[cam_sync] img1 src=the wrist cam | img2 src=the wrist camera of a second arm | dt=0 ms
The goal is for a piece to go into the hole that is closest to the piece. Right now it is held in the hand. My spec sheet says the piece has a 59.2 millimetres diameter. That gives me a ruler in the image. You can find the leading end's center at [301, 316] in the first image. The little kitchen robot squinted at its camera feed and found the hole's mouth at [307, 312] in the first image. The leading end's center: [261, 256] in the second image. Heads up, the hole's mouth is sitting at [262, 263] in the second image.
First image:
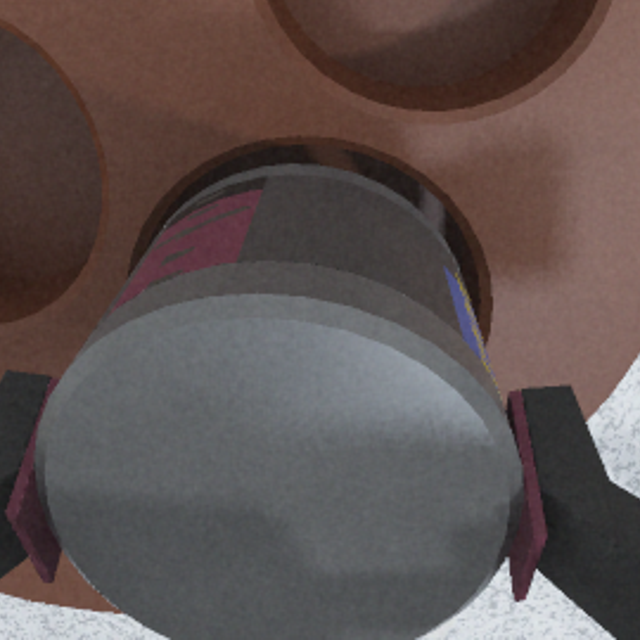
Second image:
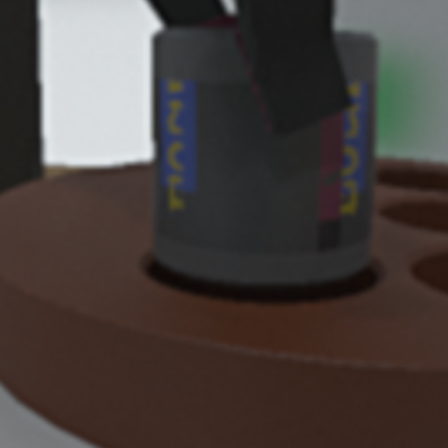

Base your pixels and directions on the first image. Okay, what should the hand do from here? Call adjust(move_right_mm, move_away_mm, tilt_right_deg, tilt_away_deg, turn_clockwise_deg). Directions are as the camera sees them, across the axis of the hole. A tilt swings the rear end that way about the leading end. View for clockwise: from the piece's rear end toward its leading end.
adjust(1.0, -0.2, 0, 0, 0)
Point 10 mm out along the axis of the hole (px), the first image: [304, 336]
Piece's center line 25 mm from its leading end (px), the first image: [292, 382]
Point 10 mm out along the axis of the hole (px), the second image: [264, 226]
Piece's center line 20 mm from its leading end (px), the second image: [263, 183]
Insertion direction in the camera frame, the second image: [0.02, 0.96, 0.28]
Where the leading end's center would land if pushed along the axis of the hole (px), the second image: [261, 262]
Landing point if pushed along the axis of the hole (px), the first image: [302, 313]
